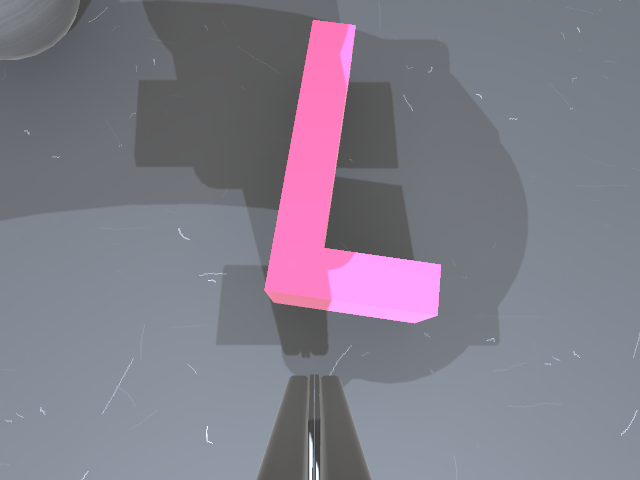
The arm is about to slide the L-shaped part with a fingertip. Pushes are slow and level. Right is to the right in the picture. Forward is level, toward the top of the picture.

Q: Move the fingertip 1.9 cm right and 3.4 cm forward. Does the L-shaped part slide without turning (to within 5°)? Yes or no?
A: No

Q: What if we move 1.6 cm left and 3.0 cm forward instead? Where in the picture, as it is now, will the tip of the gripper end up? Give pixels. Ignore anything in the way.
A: (263, 301)

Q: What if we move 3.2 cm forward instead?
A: (314, 294)

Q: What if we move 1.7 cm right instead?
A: (372, 399)
